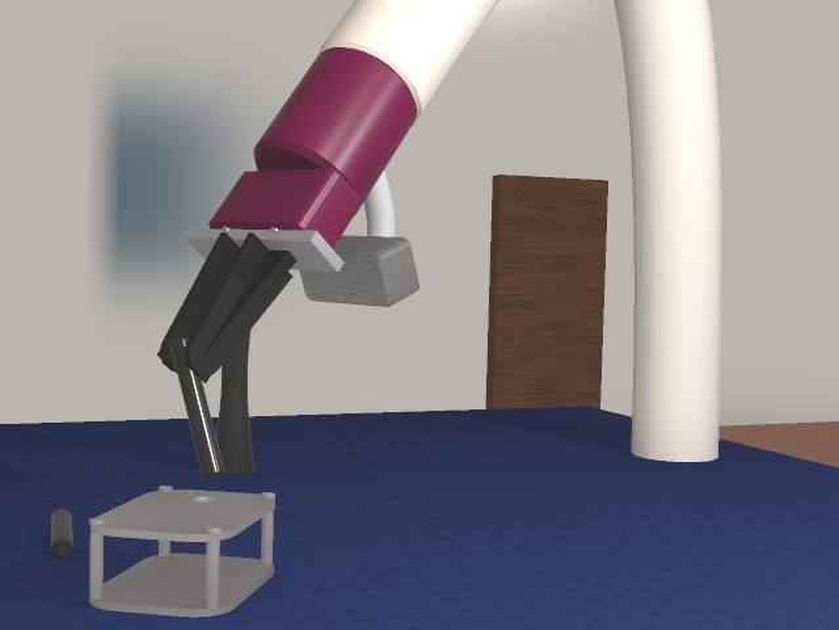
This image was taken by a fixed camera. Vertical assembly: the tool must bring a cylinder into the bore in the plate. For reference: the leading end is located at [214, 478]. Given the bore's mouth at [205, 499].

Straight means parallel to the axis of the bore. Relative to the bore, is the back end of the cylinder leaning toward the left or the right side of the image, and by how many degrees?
Toward the left side, 14 degrees
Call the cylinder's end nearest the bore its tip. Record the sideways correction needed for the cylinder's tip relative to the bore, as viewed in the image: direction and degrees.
Left, 14°
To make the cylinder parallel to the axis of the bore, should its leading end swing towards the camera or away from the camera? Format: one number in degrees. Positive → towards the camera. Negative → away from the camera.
-22
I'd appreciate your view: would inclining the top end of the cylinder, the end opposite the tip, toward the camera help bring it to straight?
Yes
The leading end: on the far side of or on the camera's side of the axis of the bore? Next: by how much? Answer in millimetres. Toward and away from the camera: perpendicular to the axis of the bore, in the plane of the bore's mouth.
Hard to tell from this view: probably between 4.0 mm to the camera's side and 8.0 mm to the far side. A closer look or another angle would help.
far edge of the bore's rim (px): [205, 497]
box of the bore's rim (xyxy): [193, 497, 218, 502]
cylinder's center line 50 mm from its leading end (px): [187, 366]
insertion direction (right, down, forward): [-0.03, 1.00, 0.06]
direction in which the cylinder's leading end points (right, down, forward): [0.28, 0.92, -0.27]
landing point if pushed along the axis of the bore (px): [214, 498]
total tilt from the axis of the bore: 26°
